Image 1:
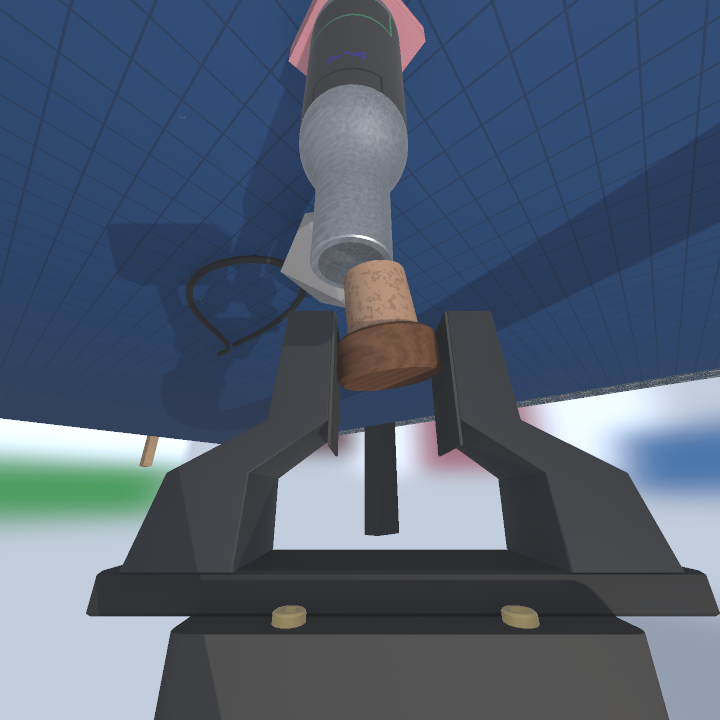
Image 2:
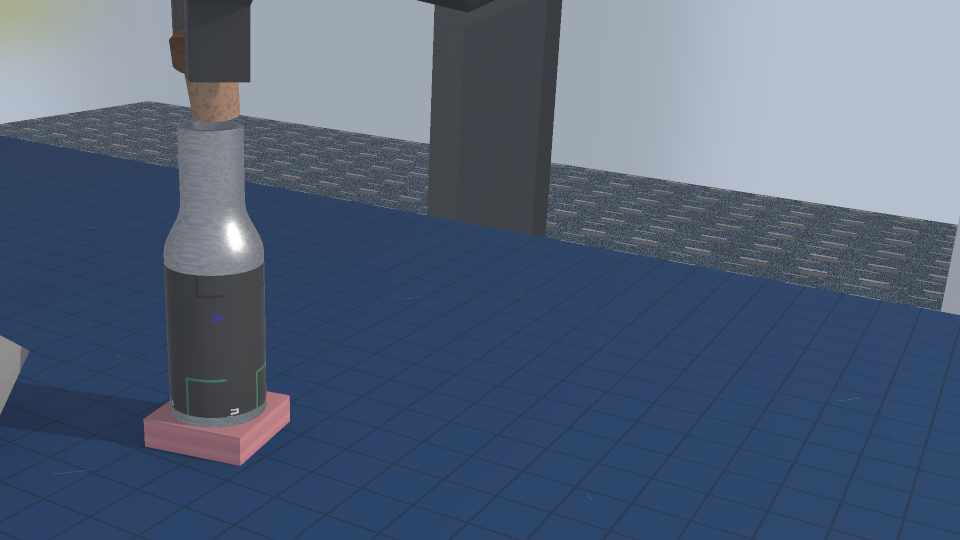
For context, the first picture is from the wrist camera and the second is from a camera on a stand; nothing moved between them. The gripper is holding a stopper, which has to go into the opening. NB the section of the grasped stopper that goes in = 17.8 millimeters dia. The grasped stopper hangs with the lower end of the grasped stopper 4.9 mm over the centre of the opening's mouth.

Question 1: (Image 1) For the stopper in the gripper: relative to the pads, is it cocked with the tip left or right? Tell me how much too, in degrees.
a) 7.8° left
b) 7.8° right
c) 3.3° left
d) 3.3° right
a

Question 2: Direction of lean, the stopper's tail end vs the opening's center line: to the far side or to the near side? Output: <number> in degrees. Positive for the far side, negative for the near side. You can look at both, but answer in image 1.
6.6

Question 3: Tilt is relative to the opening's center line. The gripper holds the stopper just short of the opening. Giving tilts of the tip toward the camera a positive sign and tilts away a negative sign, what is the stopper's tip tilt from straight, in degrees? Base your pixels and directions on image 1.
+6.6°

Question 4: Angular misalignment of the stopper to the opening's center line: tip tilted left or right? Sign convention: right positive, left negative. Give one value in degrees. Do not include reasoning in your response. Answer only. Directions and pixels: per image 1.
-7.8

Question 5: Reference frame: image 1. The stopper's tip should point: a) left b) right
b

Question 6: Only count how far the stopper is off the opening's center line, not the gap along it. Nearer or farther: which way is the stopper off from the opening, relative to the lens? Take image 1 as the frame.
Nearer

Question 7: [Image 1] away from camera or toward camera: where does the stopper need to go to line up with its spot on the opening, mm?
away from camera, 1.4 mm
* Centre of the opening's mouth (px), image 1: (351, 266)
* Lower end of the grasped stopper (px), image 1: (374, 277)
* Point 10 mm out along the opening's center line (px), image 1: (351, 296)
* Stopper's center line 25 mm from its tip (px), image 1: (389, 367)
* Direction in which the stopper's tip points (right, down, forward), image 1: [-0.14, -0.95, 0.29]
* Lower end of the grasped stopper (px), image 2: (216, 114)
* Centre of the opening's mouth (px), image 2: (210, 125)
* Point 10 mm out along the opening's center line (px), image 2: (209, 97)
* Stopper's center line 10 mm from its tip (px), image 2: (213, 86)
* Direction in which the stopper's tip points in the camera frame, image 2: [0.01, 0.88, 0.47]
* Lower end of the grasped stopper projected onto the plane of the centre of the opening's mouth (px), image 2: (216, 128)
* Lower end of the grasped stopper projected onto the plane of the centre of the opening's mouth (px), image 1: (373, 262)

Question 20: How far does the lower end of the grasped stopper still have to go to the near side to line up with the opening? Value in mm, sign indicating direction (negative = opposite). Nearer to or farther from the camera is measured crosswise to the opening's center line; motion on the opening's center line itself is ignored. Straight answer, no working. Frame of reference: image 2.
-5.8
